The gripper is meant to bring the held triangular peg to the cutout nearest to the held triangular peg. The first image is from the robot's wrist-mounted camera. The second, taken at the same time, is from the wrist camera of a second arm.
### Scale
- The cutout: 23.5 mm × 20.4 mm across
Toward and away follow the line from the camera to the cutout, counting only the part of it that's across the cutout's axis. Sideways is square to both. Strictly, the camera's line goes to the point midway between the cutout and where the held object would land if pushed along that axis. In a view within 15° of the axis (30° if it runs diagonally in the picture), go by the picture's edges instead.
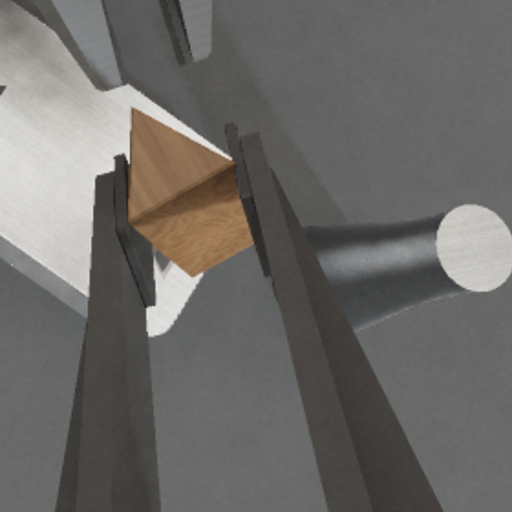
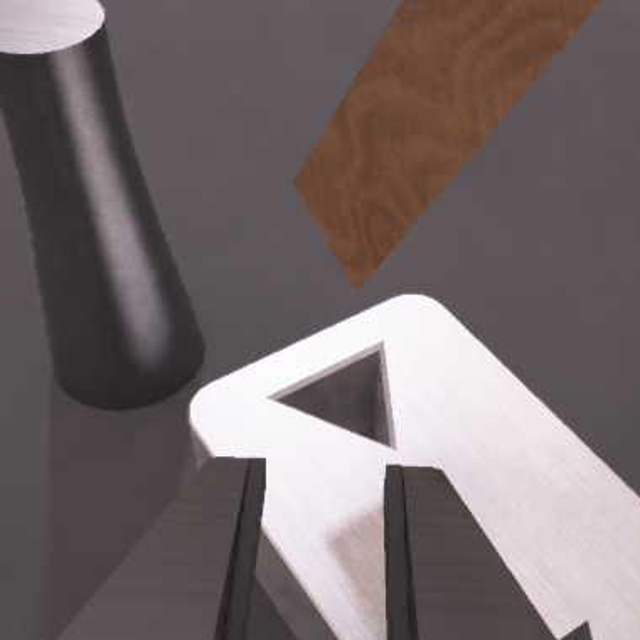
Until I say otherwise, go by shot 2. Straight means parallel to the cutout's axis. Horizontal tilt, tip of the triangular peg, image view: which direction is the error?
Left
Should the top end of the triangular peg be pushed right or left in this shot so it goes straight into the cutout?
Left.
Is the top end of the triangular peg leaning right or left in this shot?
Right.
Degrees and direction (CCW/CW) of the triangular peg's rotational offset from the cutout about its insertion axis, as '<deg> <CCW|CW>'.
29 CW
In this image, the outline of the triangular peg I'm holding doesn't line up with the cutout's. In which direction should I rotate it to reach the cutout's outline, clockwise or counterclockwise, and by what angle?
Counterclockwise, 29°.
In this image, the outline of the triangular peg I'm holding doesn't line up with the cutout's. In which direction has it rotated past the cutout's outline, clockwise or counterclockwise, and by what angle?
Clockwise, 29°.
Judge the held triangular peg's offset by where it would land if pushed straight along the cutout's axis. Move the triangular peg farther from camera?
No
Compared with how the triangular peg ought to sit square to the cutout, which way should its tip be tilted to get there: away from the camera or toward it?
Toward it
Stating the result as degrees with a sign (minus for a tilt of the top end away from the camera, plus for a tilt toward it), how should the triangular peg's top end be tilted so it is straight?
-11°
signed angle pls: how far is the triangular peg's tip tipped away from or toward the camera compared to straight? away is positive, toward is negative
+11°
